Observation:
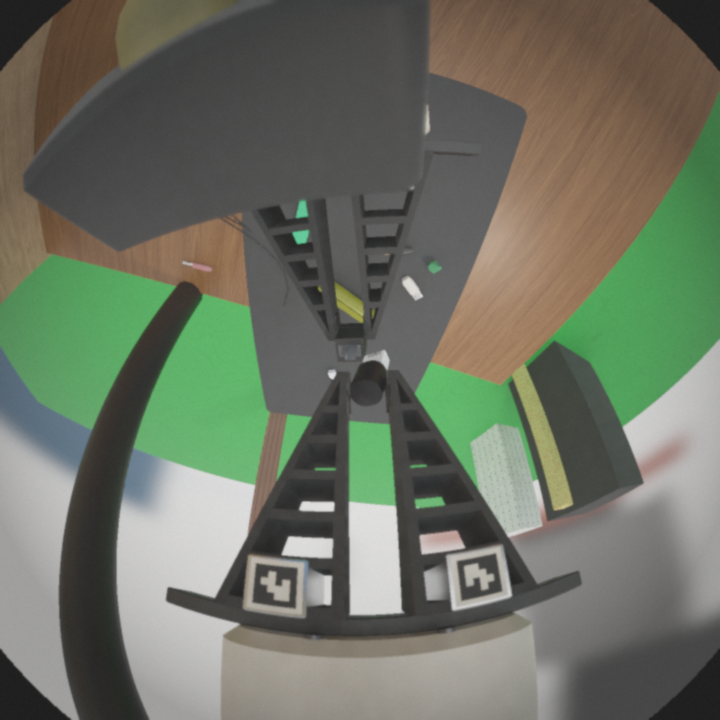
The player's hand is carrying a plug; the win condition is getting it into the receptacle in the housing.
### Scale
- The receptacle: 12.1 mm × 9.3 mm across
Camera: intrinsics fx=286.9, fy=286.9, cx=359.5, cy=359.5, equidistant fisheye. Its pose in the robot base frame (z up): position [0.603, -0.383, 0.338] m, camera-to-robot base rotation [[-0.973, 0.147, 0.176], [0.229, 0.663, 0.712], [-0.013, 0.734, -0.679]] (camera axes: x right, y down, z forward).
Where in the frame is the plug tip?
(377, 357)
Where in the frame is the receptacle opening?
(349, 350)
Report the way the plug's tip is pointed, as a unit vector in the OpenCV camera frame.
[0.21, -0.48, 0.85]
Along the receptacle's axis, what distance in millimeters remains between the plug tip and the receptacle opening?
3 mm
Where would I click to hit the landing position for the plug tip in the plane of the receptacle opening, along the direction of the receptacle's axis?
(377, 355)
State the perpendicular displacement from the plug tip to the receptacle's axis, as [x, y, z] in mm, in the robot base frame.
[14.3, -5.1, -1.7]
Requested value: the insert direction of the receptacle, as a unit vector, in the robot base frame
[0.00, 0.32, -0.95]
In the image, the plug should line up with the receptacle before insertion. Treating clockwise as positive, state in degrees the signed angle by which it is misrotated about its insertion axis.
-20.5°
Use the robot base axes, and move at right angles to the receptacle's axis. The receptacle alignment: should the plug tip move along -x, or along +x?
+x
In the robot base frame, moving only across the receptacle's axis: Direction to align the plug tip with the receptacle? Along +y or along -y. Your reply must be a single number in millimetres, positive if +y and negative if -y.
-5
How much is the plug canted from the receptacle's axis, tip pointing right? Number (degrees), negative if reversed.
+6.9
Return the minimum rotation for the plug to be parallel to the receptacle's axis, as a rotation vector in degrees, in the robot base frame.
[-1, -7, -2]
